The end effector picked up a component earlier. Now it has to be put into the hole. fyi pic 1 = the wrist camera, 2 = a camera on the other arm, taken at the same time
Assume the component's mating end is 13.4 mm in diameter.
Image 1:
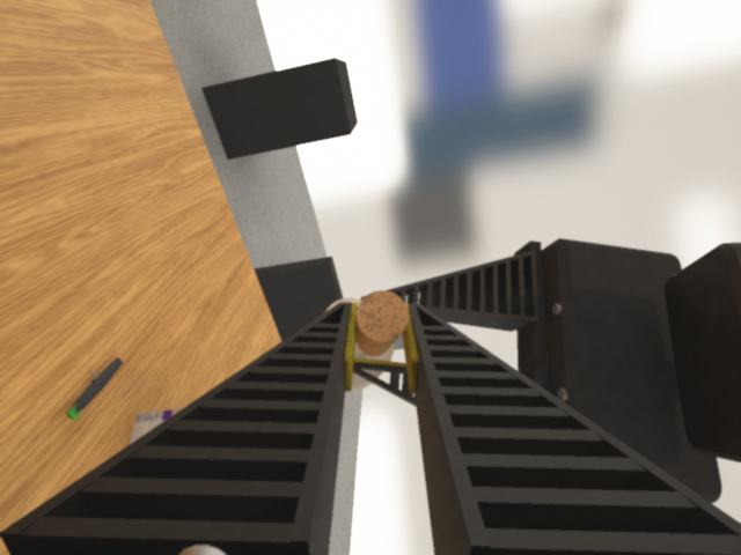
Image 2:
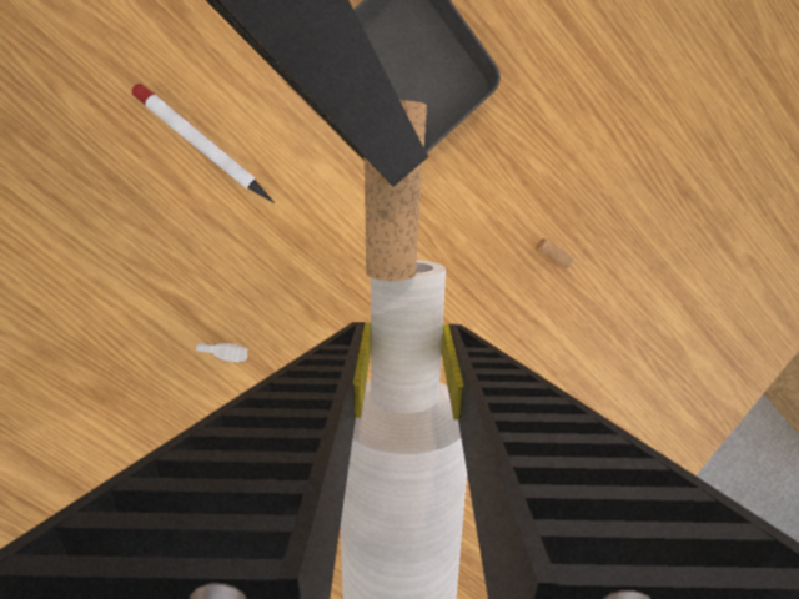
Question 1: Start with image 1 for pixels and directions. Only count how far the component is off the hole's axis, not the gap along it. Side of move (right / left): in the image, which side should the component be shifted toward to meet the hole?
Left
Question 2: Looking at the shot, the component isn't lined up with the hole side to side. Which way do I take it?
Left
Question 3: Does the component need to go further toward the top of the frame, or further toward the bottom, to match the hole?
Further toward the top
